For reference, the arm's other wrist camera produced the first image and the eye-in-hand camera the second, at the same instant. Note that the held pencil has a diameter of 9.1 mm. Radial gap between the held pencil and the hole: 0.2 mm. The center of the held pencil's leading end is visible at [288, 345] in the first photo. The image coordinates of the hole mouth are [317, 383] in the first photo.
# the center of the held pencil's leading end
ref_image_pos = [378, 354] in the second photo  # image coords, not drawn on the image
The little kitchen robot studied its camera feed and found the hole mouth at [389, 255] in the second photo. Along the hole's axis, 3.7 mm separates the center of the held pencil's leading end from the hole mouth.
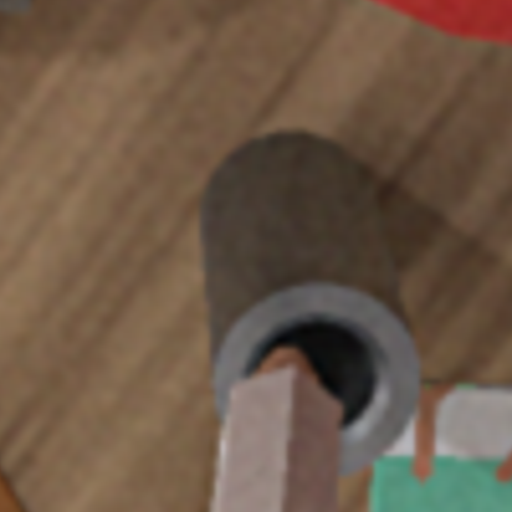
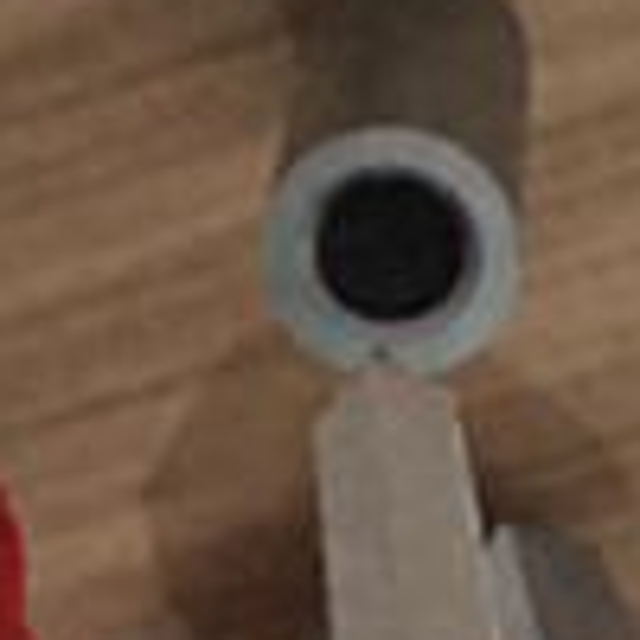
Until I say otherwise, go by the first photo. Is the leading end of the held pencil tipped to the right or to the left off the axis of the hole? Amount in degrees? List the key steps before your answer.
Leading end at [288, 345]
20 mm back along its center line: [278, 453]
If it were straight, that would be at [303, 440]
The difference has a component of 26.3 px to the left
At about 14.33 px/mm, that's 26.3 / 14.33 = 1.8 mm
Its tail end leans asin(1.8 / 20) = 5° that way, so its leading end points to the right
So: 5° right
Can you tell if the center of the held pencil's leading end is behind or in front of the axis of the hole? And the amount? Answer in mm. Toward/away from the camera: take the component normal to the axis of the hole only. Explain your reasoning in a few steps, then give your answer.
The first photo: leading end at [288, 345], hole at [317, 383]
The second photo: leading end at [378, 354], hole at [389, 255]
Let g be the gap along the axis, d the offset away from the first photo's camera, and s the offset to the right in the first photo
s ≈ -1.7 mm
In the first photo it looks -3.2 mm out along the axis: 0.35 g + 0.94 d + 0.01 s = -3.2
In the second photo it looks 6.0 mm out along the axis: 0.31 g - 0.91 d - 0.26 s = 6.0
Solving: g = 3.8 mm, d = -4.8 mm
So: 4.8 mm in front
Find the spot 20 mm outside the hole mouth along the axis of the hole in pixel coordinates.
[333, 480]
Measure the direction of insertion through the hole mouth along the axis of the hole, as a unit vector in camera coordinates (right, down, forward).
[0.00, -0.45, 0.89]
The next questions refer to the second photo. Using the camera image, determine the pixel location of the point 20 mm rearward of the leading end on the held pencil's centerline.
[394, 475]
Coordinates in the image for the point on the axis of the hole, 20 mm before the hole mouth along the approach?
[372, 365]
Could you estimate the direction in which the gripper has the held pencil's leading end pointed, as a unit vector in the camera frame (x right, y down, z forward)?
[-0.10, -0.45, 0.89]
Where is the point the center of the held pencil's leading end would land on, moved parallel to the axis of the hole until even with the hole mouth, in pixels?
[381, 334]
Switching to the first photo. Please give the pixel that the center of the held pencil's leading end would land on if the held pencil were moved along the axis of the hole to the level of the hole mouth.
[286, 329]
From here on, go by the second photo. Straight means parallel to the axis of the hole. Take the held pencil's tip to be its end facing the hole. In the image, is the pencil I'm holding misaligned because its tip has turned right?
No
